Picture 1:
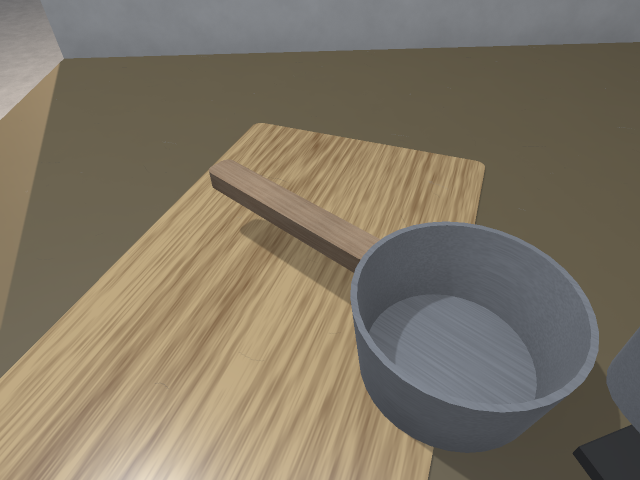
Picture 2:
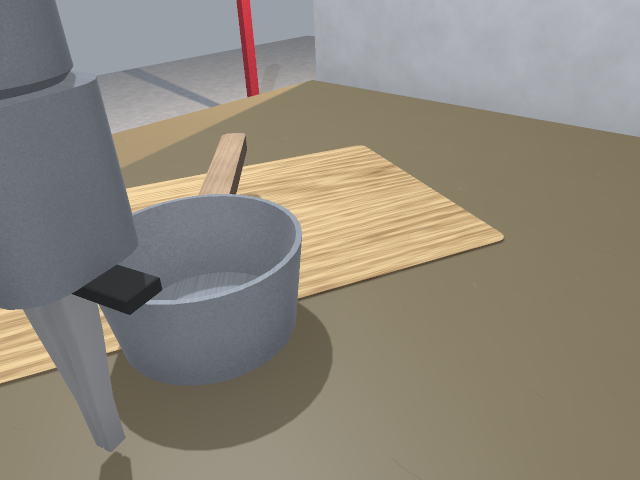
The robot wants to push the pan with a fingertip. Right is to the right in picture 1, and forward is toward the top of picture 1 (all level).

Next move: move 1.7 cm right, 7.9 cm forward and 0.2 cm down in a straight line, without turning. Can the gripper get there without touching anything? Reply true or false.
false
